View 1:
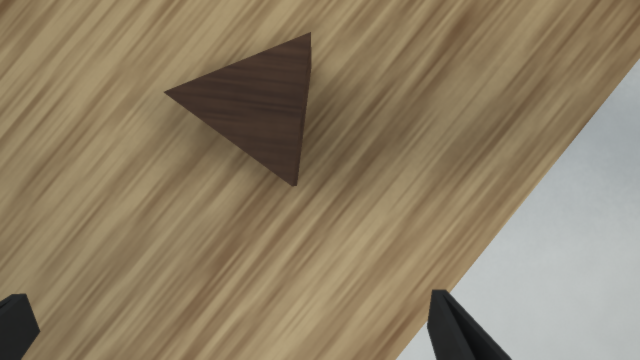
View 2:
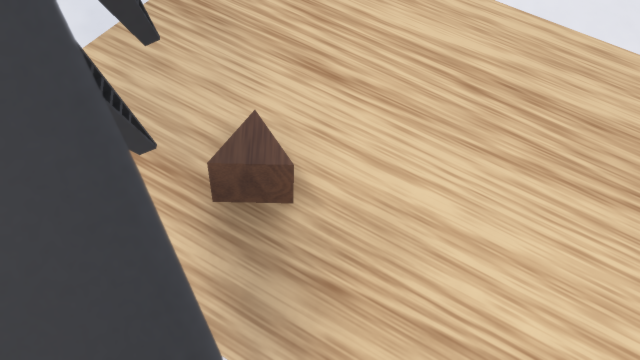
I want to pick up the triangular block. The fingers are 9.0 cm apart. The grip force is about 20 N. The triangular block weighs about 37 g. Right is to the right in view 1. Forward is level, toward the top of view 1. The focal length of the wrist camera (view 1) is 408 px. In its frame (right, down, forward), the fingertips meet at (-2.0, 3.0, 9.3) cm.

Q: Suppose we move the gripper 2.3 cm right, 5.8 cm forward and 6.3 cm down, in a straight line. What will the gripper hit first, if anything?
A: The triangular block
